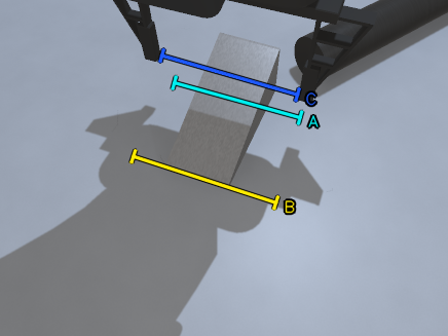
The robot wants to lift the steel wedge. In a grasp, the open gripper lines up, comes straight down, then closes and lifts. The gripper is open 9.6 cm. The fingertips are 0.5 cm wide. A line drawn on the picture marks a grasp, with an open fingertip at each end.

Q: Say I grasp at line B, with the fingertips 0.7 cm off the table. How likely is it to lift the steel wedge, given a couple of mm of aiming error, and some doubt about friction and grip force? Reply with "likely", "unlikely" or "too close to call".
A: unlikely
